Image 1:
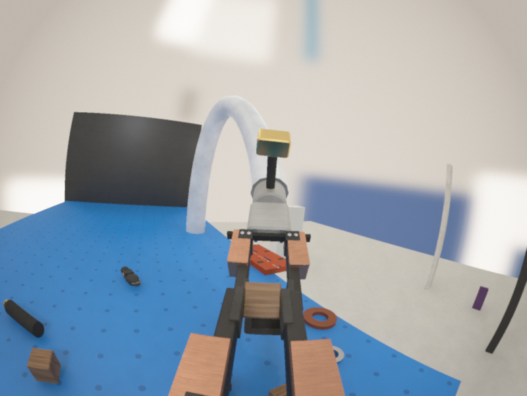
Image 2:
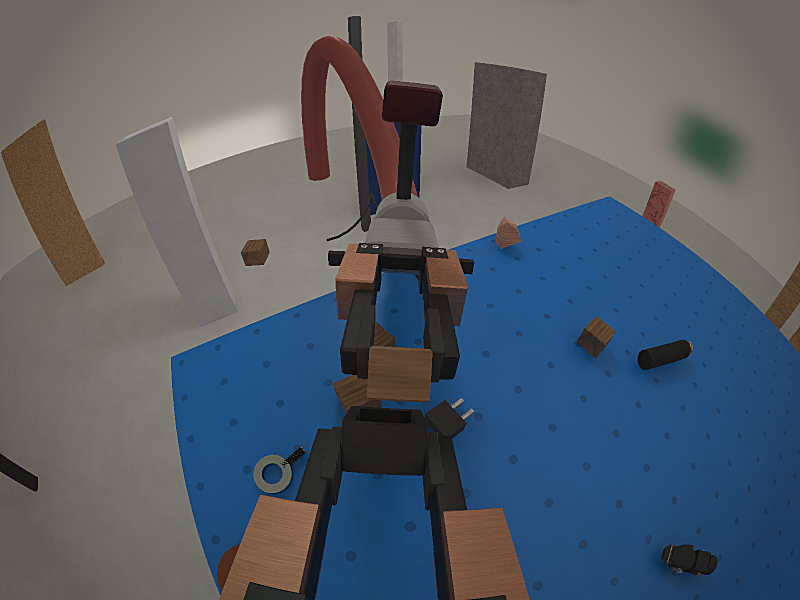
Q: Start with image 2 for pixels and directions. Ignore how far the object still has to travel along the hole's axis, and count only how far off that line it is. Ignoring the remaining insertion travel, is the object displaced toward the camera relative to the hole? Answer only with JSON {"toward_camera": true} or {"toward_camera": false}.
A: {"toward_camera": true}
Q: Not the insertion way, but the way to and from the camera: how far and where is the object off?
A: 8.5 mm too close to the camera
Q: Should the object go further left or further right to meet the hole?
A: left
